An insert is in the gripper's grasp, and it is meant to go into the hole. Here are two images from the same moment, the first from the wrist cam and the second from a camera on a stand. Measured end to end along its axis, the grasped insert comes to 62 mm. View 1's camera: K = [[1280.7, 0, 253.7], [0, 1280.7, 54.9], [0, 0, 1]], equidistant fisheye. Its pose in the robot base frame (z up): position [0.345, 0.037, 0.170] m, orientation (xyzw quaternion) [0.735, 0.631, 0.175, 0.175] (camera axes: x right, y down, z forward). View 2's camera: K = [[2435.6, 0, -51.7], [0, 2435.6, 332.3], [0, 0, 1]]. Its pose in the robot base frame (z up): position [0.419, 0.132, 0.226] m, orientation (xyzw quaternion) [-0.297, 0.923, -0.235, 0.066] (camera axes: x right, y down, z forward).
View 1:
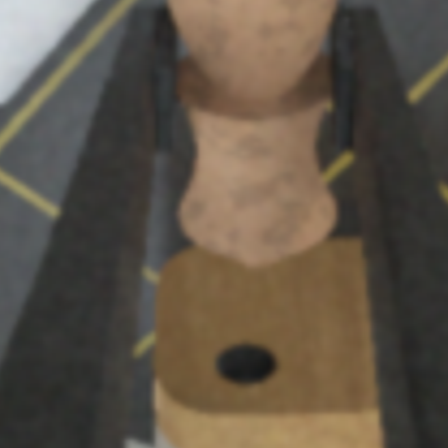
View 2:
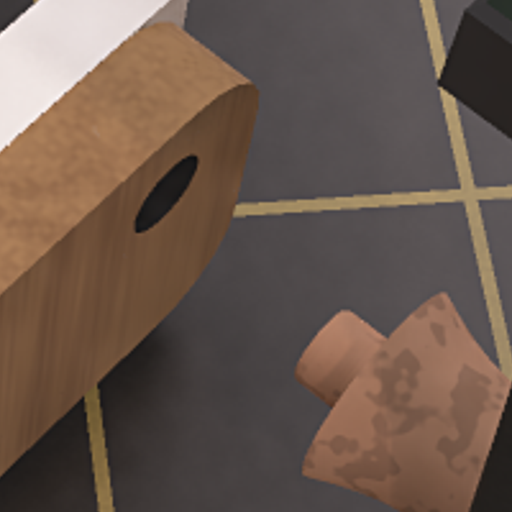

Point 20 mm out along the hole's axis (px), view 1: (245, 252)

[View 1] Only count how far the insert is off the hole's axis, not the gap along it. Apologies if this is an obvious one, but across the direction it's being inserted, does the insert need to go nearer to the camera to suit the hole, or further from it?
nearer
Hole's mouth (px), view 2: (166, 194)
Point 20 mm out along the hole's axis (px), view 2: (334, 327)
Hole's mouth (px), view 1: (246, 363)
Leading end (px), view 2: (320, 343)

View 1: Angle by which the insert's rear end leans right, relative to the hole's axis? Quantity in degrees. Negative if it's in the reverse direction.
-1
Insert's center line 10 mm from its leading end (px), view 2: (409, 411)
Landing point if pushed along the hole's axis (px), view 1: (258, 359)
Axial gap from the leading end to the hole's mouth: 20 mm
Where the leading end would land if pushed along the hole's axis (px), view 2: (152, 210)
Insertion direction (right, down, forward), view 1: [0.00, 0.88, 0.48]
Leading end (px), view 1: (258, 248)
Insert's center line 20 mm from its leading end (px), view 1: (255, 121)

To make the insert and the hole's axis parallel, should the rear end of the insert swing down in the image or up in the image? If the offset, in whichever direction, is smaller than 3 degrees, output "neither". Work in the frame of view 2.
neither
